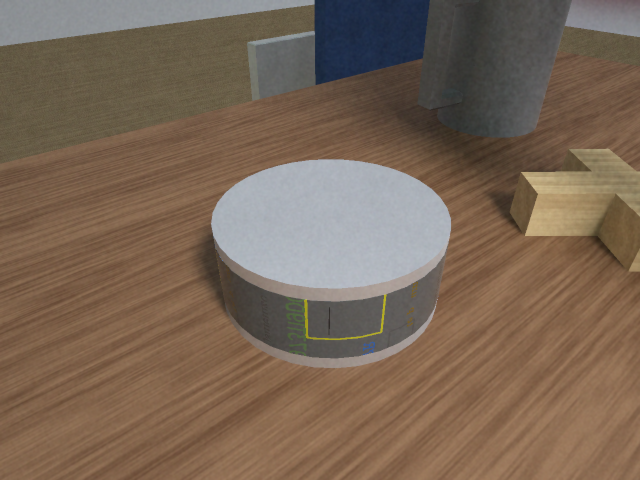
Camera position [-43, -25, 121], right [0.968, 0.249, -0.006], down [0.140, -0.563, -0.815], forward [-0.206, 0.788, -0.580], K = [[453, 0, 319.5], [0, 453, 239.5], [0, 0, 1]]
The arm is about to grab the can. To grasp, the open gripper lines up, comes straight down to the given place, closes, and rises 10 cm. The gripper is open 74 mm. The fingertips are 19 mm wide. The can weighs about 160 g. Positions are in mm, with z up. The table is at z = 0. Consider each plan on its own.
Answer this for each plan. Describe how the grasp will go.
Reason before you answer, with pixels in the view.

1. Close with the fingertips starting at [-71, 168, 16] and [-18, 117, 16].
Open fingertips: [364, 184] and [482, 265]
Their height above the table: 16 mm
Way in: clear.
The fingers overlap it by 19 mm from their tips.
They meet a corner or a slope.
That's too steep for friction to hold.
Answer: It slips out as the fingers close.

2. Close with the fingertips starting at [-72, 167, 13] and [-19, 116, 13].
Open fingertips: [362, 190] and [479, 273]
Their height above the table: 13 mm
Way in: clear.
The fingers overlap it by 22 mm from their tips.
They meet a corner or a slope.
That's too steep for friction to hold.
Answer: It slips out as the fingers close.
